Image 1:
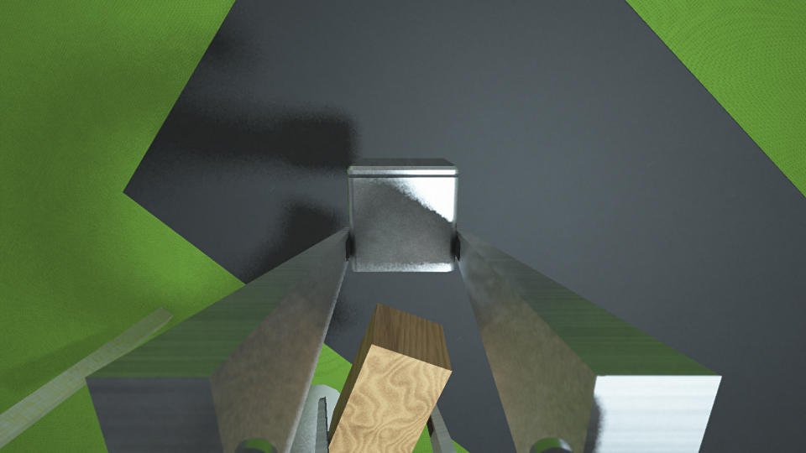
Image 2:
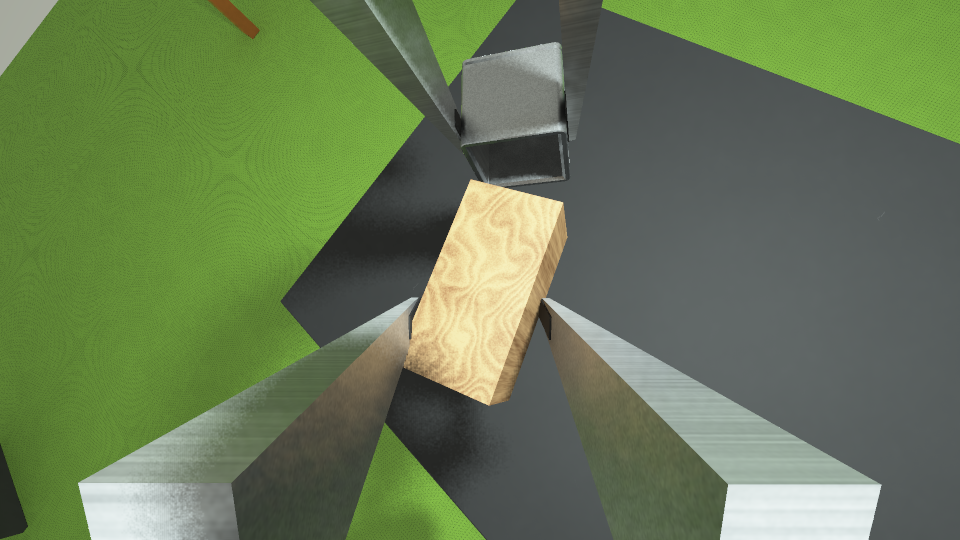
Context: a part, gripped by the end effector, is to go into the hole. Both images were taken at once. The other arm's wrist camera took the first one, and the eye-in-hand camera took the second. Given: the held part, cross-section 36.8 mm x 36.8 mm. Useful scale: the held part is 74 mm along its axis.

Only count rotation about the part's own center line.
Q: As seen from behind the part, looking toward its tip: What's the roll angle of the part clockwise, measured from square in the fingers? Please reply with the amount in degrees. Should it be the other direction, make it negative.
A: -15.2
